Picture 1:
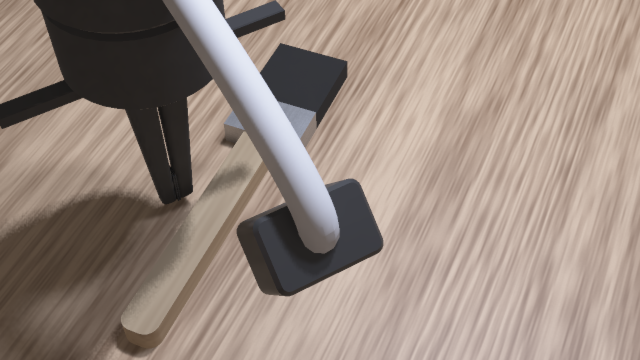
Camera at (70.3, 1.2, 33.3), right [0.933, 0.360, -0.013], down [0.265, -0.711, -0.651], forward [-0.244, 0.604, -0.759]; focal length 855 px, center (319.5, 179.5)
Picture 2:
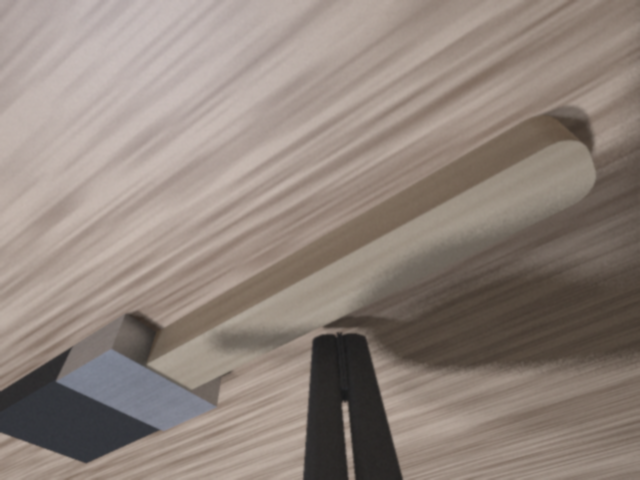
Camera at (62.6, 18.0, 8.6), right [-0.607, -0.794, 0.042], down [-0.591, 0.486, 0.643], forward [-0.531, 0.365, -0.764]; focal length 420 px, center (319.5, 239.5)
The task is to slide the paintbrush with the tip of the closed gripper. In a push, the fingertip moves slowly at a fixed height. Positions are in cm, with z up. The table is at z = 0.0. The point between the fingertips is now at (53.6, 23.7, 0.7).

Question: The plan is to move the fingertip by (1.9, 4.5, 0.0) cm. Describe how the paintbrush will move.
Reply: It slides along with almost no turn.

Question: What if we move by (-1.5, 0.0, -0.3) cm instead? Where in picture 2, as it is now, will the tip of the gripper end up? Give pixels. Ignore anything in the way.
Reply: (364, 353)
